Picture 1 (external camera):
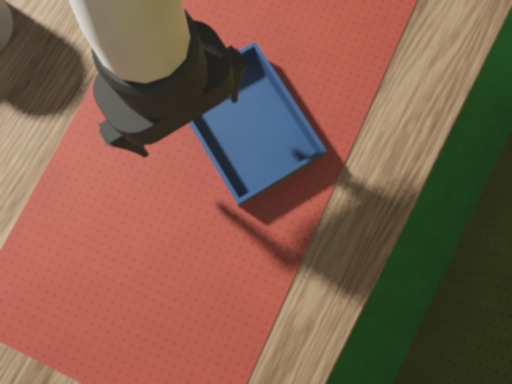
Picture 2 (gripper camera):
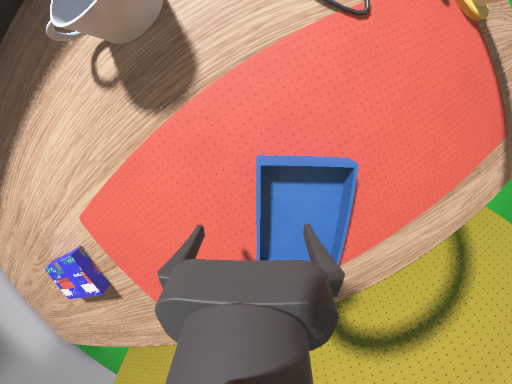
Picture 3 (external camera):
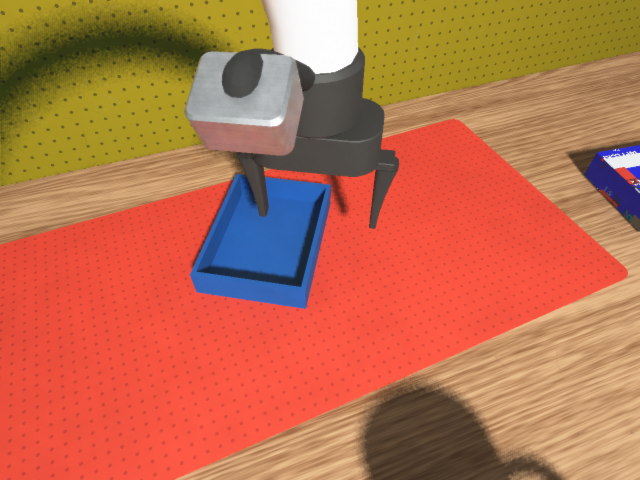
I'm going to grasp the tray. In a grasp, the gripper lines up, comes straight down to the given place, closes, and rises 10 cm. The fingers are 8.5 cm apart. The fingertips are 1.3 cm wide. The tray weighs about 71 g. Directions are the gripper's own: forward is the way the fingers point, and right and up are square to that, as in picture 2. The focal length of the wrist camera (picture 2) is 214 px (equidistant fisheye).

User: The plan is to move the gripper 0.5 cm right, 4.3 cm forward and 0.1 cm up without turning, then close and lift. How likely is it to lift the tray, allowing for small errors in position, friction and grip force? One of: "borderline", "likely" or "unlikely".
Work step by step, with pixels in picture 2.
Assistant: Open fingertips: (218, 208) and (301, 207)
Their height above the table: 1.6 cm
Way in: clear.
The fingers overlap it by 1.0 cm from their tips.
Width at the pads: 0.3 cm
Once gripped, the pads press on it head-on.
Weight: about 71 g
Center of mass: (301, 216), 4.9 cm horizontally from the middle of where it's gripped
The pads can hold that.
Answer: likely

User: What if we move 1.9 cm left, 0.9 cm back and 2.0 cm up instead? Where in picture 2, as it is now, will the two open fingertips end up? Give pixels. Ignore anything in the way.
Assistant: (176, 214) and (282, 214)
